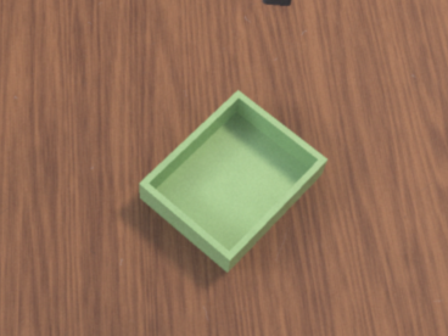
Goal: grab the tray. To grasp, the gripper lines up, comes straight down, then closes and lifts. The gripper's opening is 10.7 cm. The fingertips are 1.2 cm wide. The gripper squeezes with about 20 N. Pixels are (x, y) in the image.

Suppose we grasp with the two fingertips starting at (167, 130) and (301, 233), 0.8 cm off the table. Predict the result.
It's held firmly, and lifts cleanly.
